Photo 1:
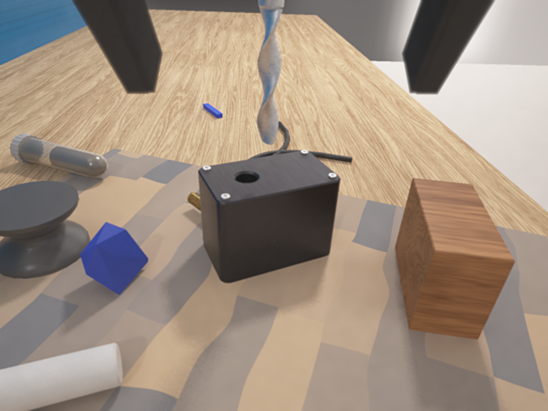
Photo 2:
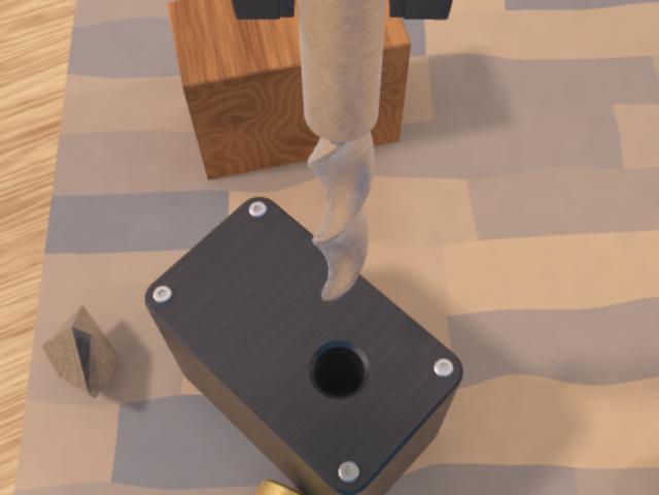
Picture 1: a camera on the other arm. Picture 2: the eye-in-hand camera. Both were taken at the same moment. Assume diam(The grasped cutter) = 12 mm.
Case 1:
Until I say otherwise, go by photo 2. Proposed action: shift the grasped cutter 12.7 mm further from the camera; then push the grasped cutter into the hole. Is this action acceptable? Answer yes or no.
No. That move goes the wrong way. Shift the grasped cutter 12.7 mm nearer to the camera. Then slide it straight in.
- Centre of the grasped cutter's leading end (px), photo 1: (267, 140)
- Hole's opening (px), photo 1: (246, 176)
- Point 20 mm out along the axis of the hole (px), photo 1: (246, 146)
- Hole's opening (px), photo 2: (339, 369)
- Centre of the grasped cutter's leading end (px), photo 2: (340, 283)
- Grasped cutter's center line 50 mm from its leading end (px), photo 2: (340, 169)
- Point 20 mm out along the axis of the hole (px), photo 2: (339, 342)
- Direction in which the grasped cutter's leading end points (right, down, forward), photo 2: [0.01, 0.45, 0.89]
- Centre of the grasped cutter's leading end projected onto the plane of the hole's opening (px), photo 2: (339, 323)
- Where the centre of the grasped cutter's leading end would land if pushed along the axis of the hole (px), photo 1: (265, 181)
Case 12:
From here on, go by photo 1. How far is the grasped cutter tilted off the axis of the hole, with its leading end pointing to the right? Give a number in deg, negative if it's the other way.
0
